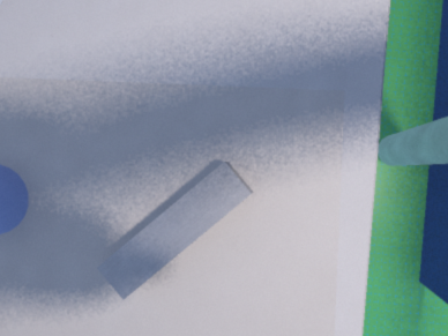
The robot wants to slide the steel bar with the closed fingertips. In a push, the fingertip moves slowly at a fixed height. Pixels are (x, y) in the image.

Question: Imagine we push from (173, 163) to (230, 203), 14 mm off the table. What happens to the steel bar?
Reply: It slides, and turns clockwise by about 30° (seen from above).
